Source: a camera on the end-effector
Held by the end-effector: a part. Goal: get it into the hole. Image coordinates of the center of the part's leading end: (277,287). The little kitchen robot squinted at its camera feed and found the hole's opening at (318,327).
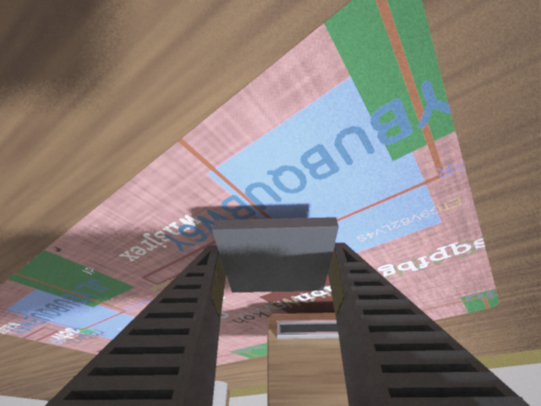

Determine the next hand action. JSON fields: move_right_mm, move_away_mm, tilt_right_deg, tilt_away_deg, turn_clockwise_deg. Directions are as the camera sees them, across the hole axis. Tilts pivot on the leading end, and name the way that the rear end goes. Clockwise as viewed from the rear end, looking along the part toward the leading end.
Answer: {"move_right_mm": 25.6, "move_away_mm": -0.2, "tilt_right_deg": 0, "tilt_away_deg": 0, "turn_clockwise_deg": 0}
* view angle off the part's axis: 26°
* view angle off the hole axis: 20°
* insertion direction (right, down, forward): [0.03, 0.70, 0.72]
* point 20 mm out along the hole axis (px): (321,314)
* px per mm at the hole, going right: 1.6
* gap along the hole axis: 43 mm
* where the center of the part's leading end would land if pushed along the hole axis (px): (278,318)
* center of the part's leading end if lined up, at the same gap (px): (327,297)
